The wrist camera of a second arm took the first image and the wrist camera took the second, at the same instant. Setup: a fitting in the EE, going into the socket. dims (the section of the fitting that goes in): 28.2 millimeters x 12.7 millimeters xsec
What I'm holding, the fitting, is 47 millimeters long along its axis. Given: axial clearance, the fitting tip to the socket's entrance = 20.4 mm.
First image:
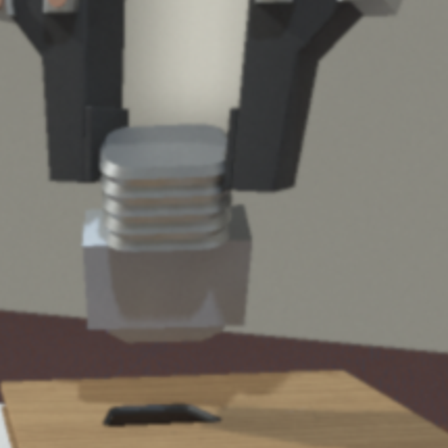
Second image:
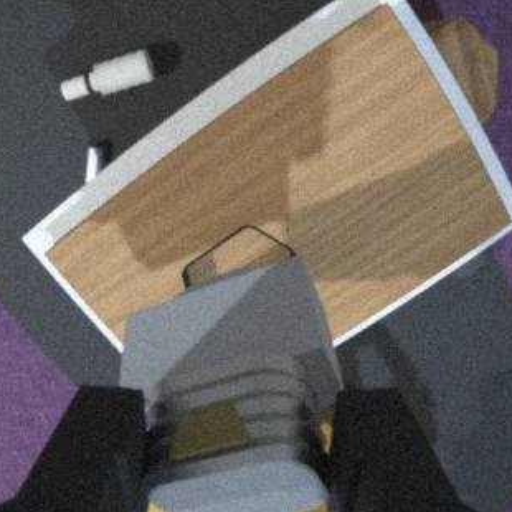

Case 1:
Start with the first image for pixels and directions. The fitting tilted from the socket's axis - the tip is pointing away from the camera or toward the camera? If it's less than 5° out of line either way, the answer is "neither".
Away
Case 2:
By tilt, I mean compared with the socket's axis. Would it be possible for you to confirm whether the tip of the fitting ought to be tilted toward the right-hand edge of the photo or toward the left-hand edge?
It ought to be tilted toward the left-hand edge.
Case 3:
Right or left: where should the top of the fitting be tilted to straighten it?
right
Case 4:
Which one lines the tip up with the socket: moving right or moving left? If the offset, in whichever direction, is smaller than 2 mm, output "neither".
neither
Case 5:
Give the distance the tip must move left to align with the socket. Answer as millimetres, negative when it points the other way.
0.4
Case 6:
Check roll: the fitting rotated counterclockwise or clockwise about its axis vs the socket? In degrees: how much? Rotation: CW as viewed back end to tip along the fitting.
Clockwise, 13°
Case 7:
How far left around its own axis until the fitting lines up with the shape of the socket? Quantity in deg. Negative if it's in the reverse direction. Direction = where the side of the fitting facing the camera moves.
-13
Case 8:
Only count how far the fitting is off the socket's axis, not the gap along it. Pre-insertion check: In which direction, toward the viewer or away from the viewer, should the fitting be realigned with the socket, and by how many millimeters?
Toward the viewer, 4.0 mm
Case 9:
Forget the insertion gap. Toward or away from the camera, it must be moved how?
Toward the camera
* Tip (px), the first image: x=164, y=331
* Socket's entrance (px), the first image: x=157, y=414
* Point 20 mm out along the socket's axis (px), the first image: x=162, y=337
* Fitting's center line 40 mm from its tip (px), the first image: x=166, y=175
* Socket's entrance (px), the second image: x=231, y=269
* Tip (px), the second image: x=225, y=289
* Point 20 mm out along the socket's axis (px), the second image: x=229, y=305
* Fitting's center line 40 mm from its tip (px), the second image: x=238, y=463
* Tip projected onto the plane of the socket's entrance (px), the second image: x=227, y=254
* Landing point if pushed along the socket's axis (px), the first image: x=159, y=409
